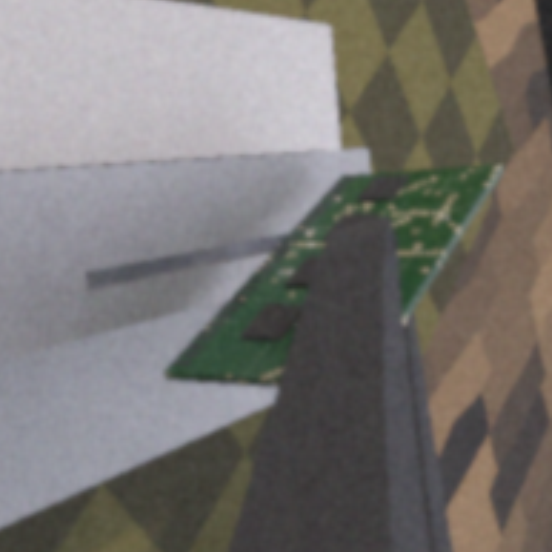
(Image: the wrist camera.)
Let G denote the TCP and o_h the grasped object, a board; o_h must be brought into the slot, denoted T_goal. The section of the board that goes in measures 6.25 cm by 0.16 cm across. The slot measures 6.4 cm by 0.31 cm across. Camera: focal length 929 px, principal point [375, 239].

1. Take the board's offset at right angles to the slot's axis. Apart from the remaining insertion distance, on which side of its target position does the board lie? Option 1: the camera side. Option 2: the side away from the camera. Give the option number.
2
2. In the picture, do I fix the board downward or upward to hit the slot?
Fix it upward in the picture.
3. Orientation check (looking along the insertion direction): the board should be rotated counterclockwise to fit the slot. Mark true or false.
False
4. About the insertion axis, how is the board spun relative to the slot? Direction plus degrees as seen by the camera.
CCW 25°
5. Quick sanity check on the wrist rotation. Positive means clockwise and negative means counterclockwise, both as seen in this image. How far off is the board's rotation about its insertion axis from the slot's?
-25°
